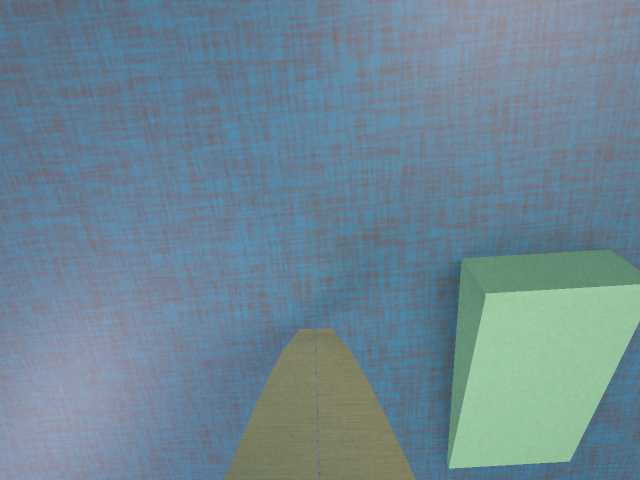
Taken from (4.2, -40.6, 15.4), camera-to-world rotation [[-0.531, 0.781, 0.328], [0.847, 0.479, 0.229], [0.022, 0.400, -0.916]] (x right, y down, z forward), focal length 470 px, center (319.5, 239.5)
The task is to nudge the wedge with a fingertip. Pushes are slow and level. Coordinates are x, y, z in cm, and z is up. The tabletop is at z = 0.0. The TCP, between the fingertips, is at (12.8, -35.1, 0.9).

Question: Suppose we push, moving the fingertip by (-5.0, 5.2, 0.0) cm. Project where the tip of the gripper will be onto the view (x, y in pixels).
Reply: (511, 300)

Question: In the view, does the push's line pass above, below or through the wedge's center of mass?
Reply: Above it

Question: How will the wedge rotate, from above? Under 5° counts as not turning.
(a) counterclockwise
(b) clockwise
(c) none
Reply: b
